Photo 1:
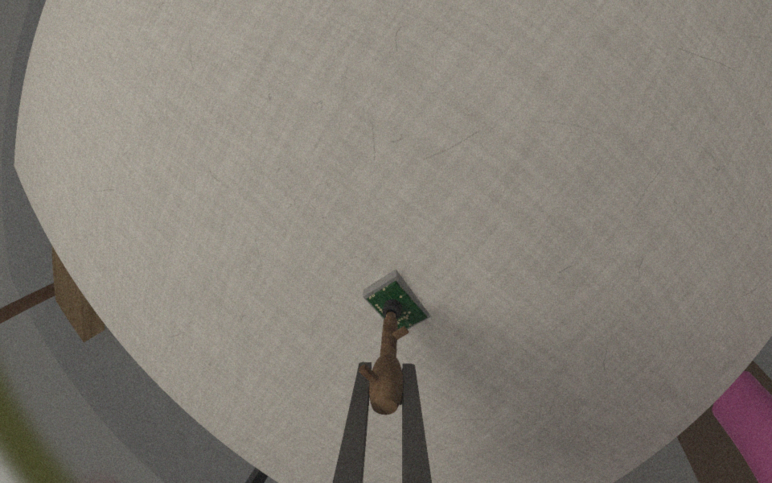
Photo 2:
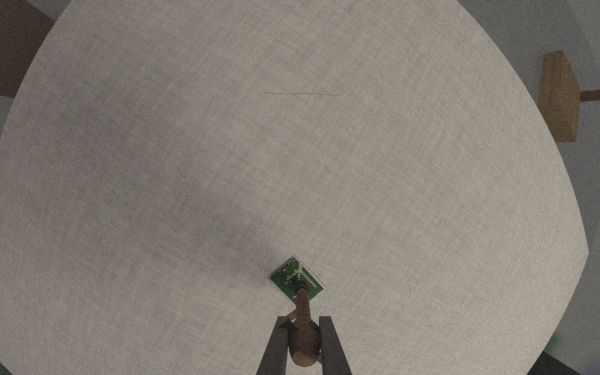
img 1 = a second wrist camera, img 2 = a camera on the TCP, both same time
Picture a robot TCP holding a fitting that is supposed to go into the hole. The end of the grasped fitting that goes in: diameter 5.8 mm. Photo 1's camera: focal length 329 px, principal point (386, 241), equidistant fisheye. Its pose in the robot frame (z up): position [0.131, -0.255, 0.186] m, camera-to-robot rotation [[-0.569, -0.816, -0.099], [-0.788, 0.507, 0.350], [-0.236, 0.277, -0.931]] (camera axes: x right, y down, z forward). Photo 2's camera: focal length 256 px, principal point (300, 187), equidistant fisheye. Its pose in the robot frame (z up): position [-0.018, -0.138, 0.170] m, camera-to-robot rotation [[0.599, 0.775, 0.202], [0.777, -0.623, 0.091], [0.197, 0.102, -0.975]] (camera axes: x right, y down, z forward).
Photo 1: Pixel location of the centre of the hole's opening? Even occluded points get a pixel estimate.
(391, 313)
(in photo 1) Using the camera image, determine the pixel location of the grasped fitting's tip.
(390, 315)
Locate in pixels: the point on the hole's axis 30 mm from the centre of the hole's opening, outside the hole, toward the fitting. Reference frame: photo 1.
(384, 346)
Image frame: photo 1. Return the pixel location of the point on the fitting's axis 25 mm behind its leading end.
(389, 340)
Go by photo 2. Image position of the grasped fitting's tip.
(302, 291)
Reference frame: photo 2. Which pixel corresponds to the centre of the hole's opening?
(302, 290)
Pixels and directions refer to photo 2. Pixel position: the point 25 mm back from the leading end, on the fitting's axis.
(302, 309)
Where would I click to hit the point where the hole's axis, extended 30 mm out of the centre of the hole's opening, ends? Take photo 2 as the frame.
(307, 309)
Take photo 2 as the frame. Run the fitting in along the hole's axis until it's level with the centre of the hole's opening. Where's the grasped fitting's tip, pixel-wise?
(302, 290)
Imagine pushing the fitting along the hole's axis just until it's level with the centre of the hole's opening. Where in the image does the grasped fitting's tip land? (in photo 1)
(391, 313)
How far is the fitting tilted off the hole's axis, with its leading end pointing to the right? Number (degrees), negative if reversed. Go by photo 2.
+6
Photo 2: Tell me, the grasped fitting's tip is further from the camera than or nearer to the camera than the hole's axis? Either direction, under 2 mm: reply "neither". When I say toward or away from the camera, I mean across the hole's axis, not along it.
neither
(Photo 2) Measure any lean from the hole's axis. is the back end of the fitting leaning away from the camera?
yes
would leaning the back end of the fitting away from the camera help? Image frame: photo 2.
no
